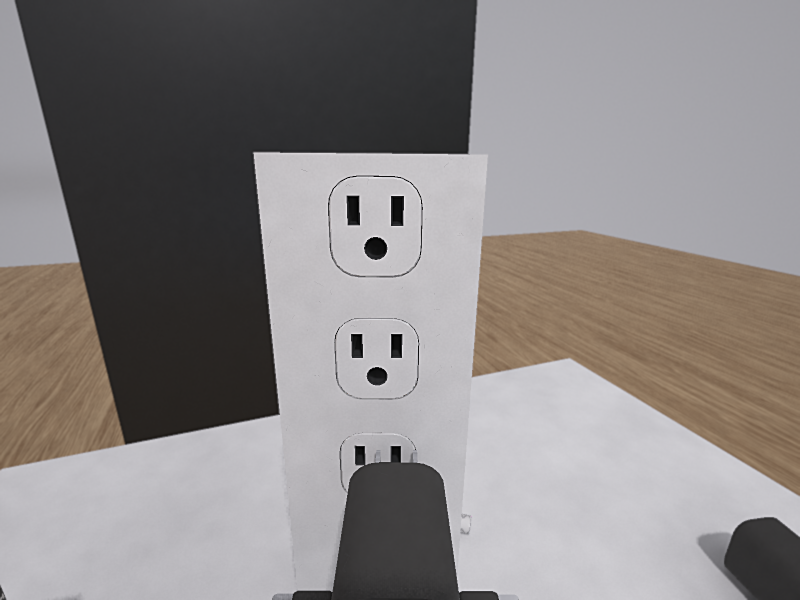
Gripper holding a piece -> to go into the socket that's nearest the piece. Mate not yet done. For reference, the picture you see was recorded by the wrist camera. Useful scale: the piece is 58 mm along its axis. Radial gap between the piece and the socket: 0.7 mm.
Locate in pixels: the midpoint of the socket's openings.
(378, 467)
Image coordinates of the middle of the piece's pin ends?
(396, 468)
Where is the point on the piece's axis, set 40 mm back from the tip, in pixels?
(395, 575)
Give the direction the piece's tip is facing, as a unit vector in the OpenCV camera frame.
[0.00, -0.32, 0.95]
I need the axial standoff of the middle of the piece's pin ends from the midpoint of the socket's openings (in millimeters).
1.4 mm
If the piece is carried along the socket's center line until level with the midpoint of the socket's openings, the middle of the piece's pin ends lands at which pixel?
(396, 465)
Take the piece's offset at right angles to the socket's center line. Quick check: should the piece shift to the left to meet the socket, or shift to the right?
It should shift to the left.
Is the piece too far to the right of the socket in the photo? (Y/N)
Y
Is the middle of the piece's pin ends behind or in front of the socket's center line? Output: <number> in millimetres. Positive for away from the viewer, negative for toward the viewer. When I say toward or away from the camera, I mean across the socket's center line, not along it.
-1.0
